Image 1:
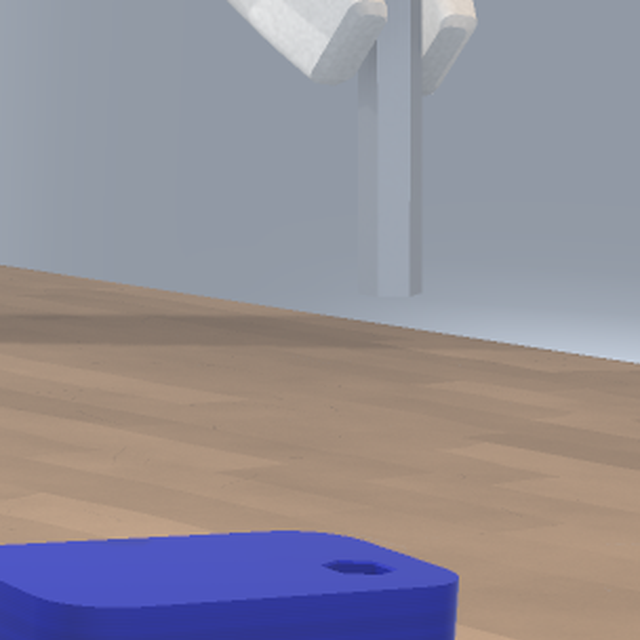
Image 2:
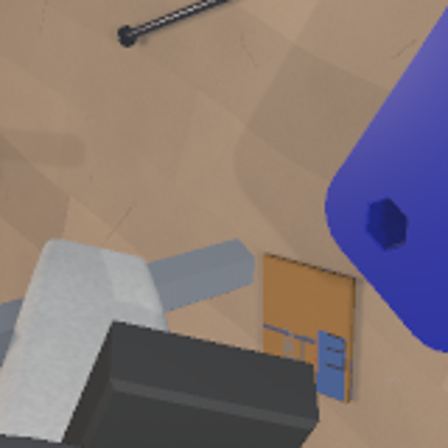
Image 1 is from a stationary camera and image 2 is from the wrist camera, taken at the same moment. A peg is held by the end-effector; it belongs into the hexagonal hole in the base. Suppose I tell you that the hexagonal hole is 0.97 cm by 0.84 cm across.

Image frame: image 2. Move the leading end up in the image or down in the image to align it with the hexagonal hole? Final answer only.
Down

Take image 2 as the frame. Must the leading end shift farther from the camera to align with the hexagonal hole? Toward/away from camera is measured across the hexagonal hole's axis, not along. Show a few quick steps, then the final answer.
Image 2: leading end at (235, 264), hexagonal hole at (385, 224)
Image 1: leading end at (390, 293), hexagonal hole at (359, 567)
Let g be the gap along the axis, d the offset away from image 2's camera, and s the offset downward in image 2
s ≈ -2.4 mm
In image 2 it looks 23.6 mm out along the axis: 0.61 g + 0.79 d + 0.01 s = 23.6
In image 1 it looks 35.7 mm out along the axis: 0.98 g + 0.02 d + 0.19 s = 35.7
Solving: g = 36.9 mm, d = 1.4 mm
Answer: No

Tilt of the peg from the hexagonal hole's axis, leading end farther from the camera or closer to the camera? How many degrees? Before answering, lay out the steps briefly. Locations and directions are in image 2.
If it were straight, the peg would be seen about 46° from end-on
It's seen about 42° from end-on
Its tail end leans 46 - 42 = 4° closer to the camera, so its leading end points farther from the camera
Answer: Farther, 4°

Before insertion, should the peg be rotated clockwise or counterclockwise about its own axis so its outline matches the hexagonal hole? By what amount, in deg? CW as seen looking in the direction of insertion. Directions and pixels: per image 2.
Clockwise, 4°
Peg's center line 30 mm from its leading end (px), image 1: (390, 57)
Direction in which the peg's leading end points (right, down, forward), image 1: [-0.01, 0.97, 0.23]
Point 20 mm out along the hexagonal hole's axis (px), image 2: (316, 251)
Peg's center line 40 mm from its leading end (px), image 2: (32, 325)
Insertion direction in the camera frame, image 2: [0.78, -0.27, 0.56]
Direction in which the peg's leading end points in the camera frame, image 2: [0.75, -0.22, 0.62]
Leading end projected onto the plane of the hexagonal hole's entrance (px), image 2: (375, 214)
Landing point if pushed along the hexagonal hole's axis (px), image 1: (372, 571)

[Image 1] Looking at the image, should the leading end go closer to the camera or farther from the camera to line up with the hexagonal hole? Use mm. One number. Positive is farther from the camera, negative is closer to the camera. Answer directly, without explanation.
+2.2

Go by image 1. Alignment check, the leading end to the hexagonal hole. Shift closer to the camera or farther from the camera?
Farther
